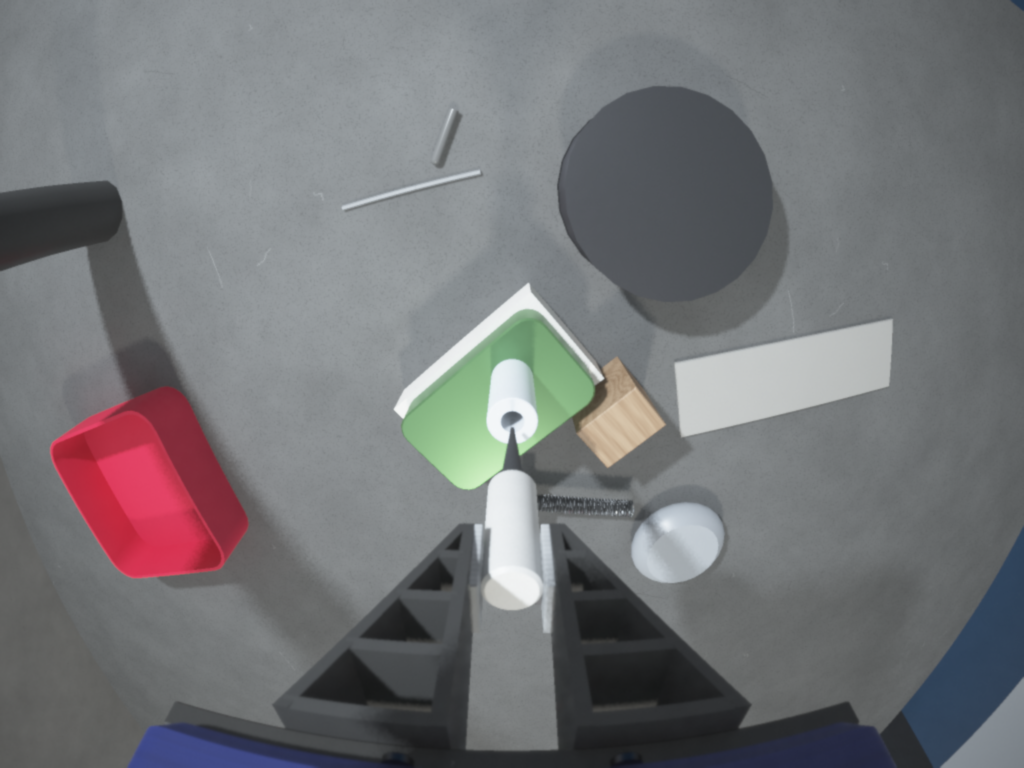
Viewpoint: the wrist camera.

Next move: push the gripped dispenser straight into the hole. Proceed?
Yes. It's lined up and straight, so slide it straight in.

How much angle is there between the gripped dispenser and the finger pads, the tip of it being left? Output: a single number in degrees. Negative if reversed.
-0.1
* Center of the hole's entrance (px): x=512, y=421
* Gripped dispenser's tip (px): x=512, y=428
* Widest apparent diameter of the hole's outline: 24 px
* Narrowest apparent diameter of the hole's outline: 22 px
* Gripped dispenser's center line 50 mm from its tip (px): x=512, y=500
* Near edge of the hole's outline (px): x=512, y=410
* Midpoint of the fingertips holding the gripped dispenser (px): x=512, y=548
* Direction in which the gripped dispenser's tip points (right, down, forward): [0.00, -0.36, 0.93]
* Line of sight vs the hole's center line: 25.2°
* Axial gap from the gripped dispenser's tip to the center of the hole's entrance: 6.6 mm
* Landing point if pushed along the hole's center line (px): x=512, y=421
